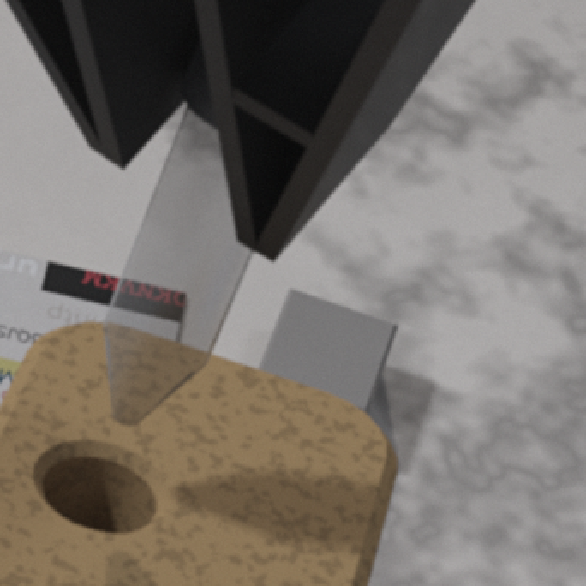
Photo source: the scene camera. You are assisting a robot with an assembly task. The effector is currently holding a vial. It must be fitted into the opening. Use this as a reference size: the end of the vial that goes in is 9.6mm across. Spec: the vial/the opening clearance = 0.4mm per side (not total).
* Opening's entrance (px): x=102, y=485
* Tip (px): x=125, y=417
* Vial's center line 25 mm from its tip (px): x=220, y=181
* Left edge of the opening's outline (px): x=45, y=469
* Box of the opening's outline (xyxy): [45, 448, 159, 525]
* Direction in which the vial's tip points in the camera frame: [-0.27, 0.80, 0.54]
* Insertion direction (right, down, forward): [-0.17, 0.79, 0.59]
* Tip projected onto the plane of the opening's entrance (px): x=106, y=482
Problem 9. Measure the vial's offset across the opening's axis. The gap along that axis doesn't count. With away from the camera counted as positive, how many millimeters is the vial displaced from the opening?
0.7 mm
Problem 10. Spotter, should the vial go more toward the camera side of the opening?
Yes
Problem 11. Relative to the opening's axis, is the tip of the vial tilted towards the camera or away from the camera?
Towards
